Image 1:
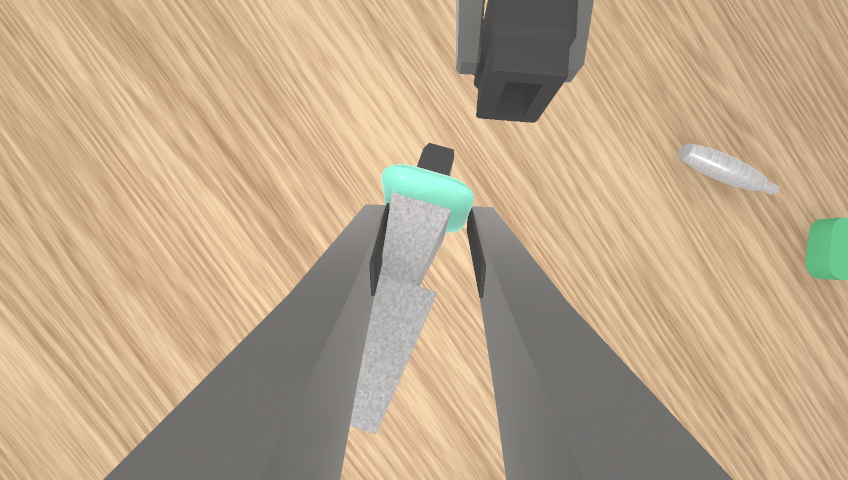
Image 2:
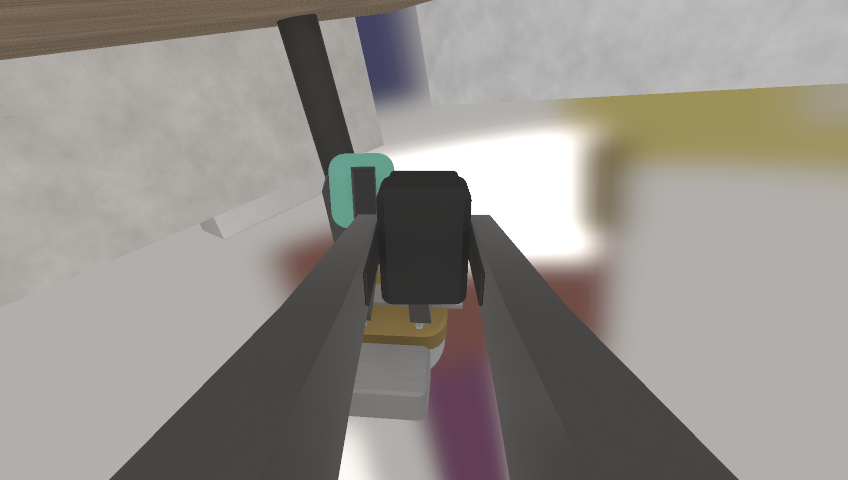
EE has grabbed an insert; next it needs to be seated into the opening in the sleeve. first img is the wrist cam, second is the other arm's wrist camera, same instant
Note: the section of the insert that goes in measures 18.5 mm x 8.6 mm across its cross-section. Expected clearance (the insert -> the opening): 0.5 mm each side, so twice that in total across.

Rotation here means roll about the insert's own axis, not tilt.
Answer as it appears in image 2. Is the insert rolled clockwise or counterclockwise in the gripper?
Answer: Counterclockwise
